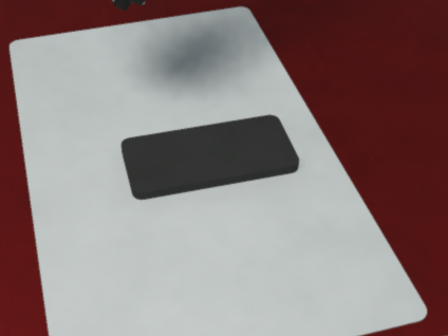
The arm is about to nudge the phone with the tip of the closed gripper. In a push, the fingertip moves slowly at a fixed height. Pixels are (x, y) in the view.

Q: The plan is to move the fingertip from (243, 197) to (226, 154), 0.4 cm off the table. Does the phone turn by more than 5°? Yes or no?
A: Yes
